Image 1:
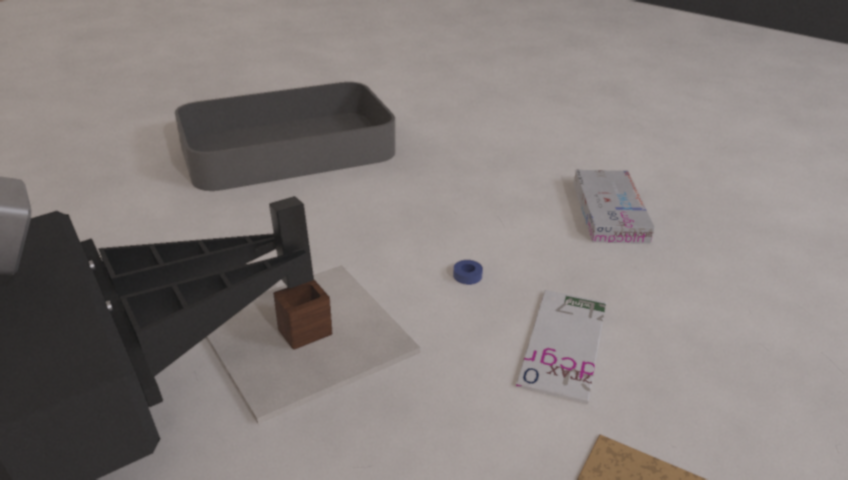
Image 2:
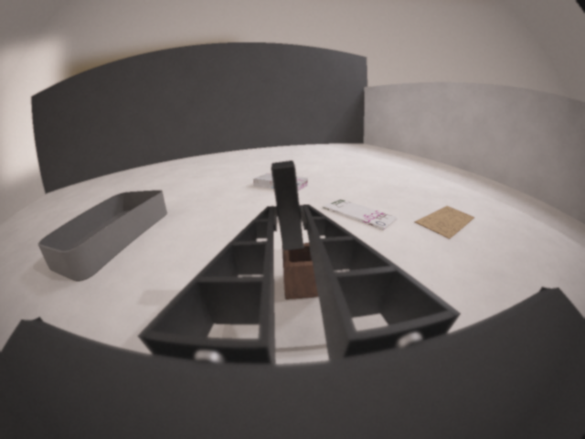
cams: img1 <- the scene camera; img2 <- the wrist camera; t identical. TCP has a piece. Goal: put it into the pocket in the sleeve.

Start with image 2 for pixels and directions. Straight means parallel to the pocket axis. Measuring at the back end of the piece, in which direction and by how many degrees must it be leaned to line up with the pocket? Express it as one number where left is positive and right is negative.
-5°

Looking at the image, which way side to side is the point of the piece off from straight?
Right

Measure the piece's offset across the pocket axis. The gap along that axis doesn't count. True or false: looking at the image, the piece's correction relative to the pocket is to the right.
True
